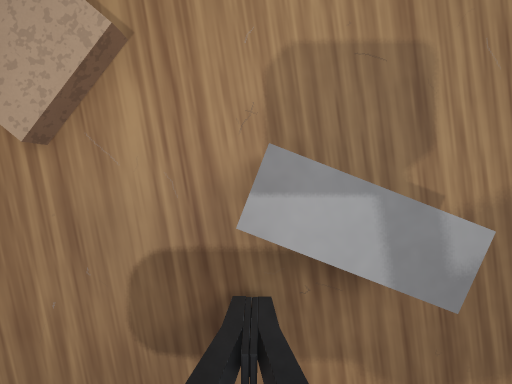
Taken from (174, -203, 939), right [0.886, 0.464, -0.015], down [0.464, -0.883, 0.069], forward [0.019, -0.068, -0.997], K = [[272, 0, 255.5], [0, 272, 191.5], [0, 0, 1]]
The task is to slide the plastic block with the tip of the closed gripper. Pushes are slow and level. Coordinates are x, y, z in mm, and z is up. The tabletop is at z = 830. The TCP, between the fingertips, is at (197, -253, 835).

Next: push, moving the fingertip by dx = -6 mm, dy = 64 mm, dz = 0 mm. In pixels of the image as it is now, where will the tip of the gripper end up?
(315, 157)

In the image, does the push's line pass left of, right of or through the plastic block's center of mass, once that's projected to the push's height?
Left of it

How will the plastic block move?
It slides, and turns clockwise by about 55° (seen from above).

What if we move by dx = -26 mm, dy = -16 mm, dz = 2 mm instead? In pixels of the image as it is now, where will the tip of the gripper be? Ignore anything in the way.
(172, 316)
